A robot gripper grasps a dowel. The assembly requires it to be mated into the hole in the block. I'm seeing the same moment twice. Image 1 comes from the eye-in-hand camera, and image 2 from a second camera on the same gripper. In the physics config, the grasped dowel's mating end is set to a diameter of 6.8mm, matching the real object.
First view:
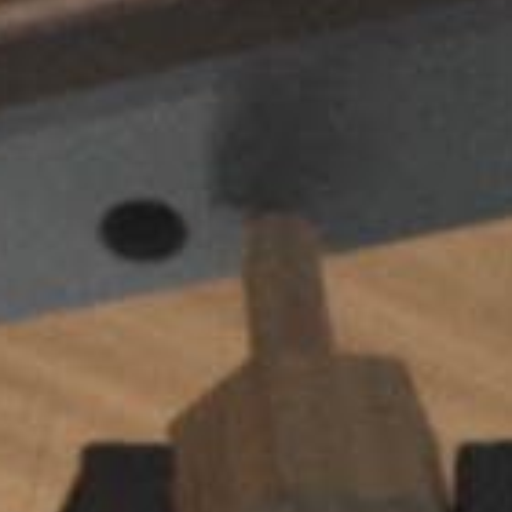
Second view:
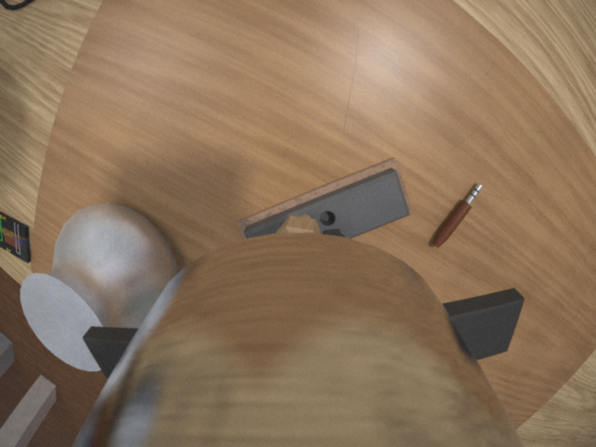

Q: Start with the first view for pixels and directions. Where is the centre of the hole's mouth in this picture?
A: (143, 233)
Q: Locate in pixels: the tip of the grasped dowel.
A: (276, 239)
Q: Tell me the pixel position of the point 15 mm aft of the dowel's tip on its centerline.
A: (295, 372)
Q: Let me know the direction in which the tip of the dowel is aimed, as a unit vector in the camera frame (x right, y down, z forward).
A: [-0.11, -0.68, 0.72]
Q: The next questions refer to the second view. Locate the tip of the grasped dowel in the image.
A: (304, 220)
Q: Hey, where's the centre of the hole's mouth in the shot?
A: (327, 218)
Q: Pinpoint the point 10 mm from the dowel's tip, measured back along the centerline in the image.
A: (302, 228)
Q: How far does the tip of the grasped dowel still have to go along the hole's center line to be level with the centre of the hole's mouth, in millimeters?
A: 0.5 mm
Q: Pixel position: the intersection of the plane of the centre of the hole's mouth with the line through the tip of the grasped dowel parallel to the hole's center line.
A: (304, 220)
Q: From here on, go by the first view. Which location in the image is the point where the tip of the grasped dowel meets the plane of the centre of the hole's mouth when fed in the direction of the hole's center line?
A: (276, 235)
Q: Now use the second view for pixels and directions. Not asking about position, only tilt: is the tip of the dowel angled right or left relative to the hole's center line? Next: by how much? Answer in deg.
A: 6° right
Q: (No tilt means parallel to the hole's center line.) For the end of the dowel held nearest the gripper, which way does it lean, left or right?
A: left
